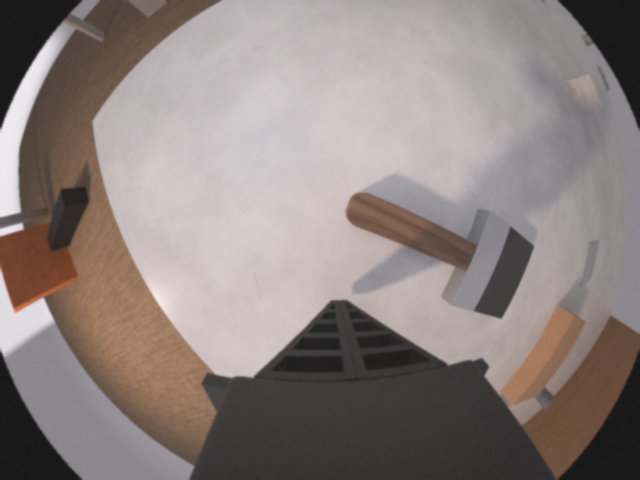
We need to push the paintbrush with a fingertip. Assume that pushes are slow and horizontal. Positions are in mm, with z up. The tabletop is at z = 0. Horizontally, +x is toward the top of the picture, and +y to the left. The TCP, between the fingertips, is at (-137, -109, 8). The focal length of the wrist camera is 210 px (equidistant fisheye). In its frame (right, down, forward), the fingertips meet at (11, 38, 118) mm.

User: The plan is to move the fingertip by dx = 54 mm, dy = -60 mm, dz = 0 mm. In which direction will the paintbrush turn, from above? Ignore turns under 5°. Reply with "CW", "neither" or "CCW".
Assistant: CW
